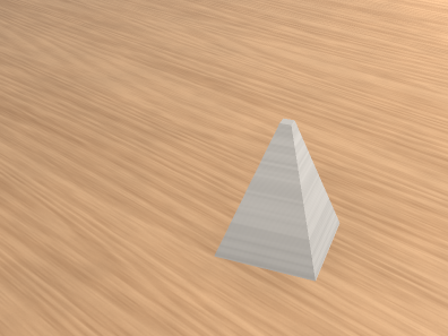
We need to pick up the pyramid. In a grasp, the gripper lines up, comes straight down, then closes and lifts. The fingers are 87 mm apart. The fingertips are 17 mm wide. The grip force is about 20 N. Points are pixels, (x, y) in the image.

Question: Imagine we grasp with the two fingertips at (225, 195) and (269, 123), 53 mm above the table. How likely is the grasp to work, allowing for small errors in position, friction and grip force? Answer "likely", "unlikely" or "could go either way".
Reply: could go either way
